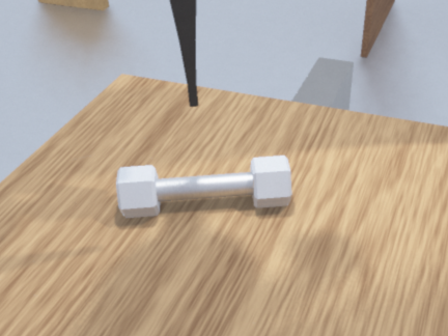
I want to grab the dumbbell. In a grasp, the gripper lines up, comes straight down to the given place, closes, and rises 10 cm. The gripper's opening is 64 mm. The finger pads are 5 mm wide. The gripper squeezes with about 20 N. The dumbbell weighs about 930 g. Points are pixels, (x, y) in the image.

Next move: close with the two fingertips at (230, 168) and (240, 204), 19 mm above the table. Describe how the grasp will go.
It swings in the fingers, since they grip too far from its center of mass.
